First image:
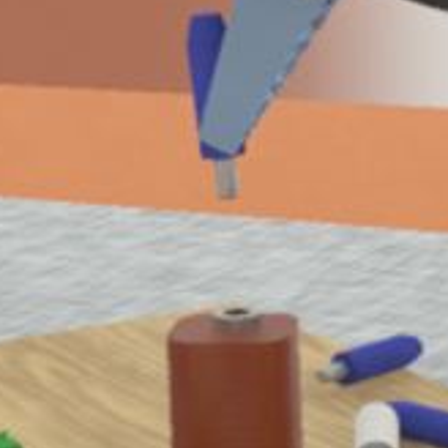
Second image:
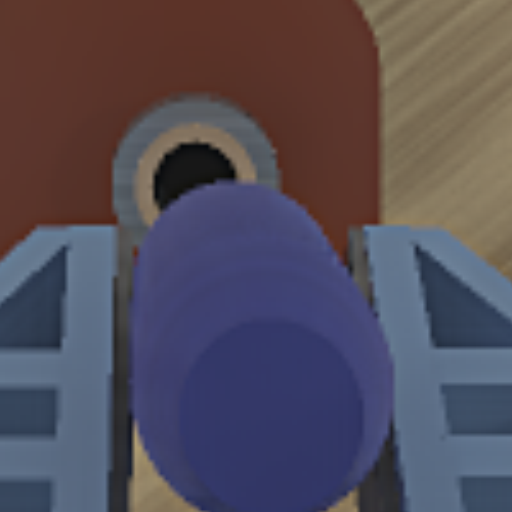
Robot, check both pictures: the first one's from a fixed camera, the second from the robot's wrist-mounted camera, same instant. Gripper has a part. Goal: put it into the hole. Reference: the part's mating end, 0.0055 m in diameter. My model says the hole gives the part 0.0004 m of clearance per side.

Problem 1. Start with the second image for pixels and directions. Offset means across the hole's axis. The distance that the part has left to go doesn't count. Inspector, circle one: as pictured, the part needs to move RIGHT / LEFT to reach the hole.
Left

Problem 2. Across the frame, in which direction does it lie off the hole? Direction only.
right

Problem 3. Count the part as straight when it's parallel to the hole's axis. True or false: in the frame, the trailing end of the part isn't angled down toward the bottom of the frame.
True

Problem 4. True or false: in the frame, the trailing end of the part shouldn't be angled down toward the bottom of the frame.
False

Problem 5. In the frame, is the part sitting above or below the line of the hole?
Above
